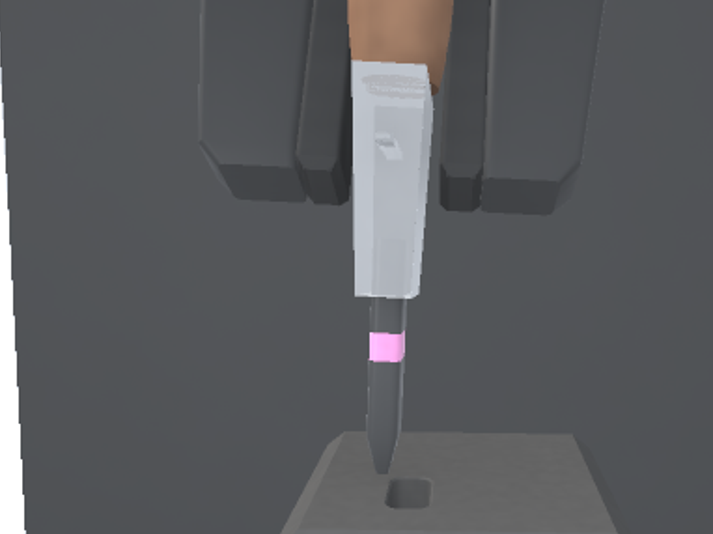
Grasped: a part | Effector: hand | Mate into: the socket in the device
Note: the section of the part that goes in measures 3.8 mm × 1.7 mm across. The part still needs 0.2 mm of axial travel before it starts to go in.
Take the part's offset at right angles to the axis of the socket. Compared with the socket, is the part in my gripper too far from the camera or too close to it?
It's too far from the camera.
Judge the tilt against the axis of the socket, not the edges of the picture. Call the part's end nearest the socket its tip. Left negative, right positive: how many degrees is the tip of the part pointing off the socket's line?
-2°
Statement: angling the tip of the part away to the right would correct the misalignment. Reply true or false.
true
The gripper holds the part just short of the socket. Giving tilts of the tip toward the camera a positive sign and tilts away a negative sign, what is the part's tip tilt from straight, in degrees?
+6°
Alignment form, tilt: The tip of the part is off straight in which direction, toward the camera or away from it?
The tip is off straight by 6° toward the camera.
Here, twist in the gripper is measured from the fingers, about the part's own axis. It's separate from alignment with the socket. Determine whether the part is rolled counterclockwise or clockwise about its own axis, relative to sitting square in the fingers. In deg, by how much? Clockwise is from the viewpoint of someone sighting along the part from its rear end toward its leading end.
0°
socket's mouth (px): (410, 491)
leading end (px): (383, 470)
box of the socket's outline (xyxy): [386, 477, 431, 508]
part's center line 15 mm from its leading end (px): (393, 203)
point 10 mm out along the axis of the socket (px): (409, 308)
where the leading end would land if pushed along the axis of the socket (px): (383, 474)
